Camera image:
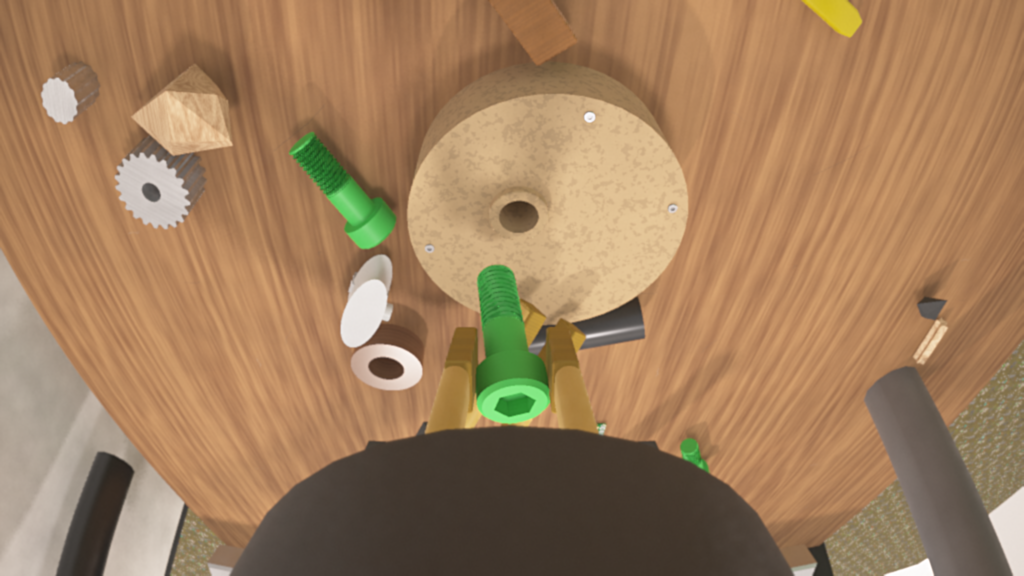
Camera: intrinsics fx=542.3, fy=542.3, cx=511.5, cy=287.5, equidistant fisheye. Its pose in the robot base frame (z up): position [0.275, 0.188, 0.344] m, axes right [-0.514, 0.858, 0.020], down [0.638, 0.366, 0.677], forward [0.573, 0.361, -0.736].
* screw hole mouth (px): (518, 217)
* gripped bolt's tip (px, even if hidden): (495, 278)
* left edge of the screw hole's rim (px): (498, 217)
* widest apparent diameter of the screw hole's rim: 40 px
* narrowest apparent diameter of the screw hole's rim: 32 px
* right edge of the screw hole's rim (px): (538, 216)
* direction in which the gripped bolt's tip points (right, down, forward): [-0.12, -0.68, 0.73]
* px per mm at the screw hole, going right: 2.4
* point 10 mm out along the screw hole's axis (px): (519, 231)
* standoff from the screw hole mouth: 24.3 mm
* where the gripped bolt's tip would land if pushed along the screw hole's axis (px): (496, 241)
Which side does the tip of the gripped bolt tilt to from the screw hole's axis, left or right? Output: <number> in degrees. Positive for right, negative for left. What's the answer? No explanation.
-6
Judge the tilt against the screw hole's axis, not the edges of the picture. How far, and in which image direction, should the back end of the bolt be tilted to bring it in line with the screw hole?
6° to the left
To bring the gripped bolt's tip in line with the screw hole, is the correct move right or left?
right
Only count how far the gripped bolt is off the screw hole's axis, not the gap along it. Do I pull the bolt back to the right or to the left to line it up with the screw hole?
right
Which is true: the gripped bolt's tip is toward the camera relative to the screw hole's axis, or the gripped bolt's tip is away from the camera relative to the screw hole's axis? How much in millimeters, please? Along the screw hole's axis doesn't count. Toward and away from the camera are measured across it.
away, 12.8 mm
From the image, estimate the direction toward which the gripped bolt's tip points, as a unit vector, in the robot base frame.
[0.05, -0.09, -1.00]
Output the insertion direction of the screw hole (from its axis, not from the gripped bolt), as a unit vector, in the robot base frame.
[0.00, 0.00, -1.00]
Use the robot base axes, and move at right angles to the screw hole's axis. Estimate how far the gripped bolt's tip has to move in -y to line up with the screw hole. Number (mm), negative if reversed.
-1.9
